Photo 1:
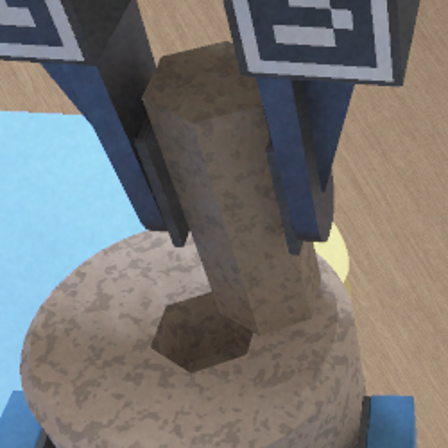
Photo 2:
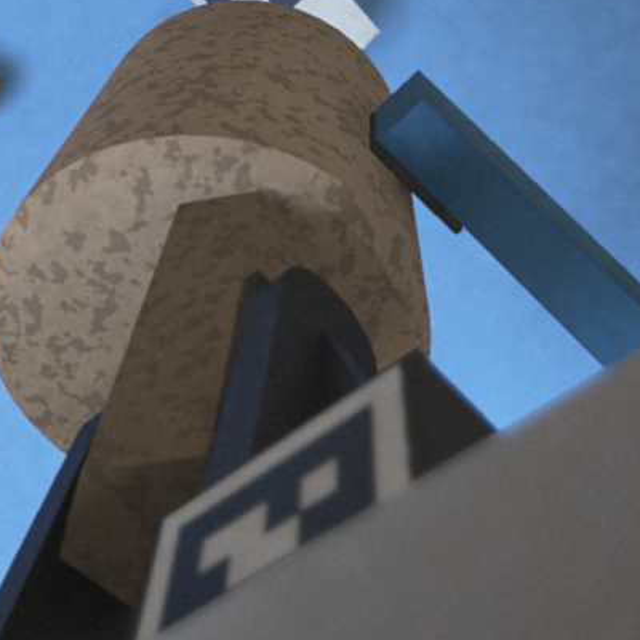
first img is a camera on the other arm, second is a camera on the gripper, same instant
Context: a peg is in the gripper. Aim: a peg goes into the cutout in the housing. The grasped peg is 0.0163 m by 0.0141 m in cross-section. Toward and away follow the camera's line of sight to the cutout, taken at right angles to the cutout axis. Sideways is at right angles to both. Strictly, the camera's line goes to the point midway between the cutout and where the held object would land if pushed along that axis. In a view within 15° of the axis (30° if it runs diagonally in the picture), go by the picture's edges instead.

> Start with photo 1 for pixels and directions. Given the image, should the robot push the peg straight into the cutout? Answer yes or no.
No. Move the peg 11 mm left and 3 mm closer to the camera. Then guide it straight in.
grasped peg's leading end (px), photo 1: (271, 295)
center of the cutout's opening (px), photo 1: (205, 329)
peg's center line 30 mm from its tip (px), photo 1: (225, 132)
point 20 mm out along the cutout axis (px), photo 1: (167, 230)
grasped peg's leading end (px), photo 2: (237, 259)
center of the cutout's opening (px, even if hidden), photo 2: (230, 348)
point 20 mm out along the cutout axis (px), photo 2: (205, 478)
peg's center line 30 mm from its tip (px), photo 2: (192, 465)
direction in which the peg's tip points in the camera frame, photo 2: [0.03, -0.54, 0.84]
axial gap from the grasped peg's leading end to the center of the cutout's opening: 0 mm
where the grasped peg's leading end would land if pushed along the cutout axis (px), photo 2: (237, 258)
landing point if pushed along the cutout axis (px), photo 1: (271, 296)
